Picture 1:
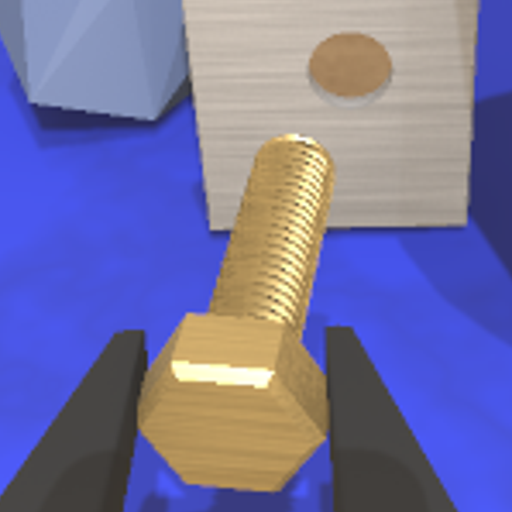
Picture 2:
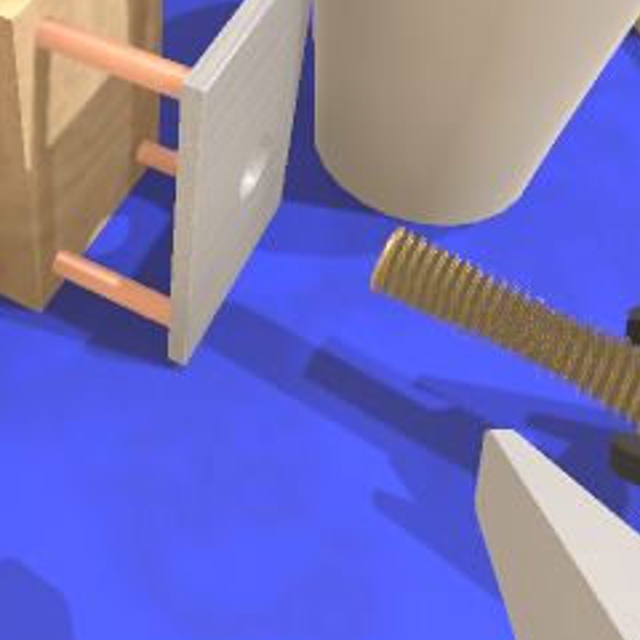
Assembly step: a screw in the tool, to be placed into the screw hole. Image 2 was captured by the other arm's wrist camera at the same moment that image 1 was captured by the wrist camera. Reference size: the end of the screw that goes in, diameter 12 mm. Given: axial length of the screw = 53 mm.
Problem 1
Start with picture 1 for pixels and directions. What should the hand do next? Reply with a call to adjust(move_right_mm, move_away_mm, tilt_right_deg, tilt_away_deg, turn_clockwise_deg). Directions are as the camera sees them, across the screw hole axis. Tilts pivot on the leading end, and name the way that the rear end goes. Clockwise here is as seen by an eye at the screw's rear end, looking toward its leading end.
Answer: adjust(7.4, -1.0, 6, 0, 0)
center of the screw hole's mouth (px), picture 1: [350, 71]
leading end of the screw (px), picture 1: [295, 168]
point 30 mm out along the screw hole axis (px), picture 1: [348, 178]
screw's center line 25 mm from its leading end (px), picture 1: [266, 279]
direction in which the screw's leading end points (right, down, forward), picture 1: [0.14, -0.66, 0.73]
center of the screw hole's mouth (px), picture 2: [255, 166]
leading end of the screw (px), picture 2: [384, 256]
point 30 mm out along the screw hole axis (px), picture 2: [418, 231]
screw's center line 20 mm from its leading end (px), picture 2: [503, 316]
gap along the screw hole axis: 27 mm
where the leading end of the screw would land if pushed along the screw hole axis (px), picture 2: [237, 196]
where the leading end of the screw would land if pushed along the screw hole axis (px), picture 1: [302, 75]
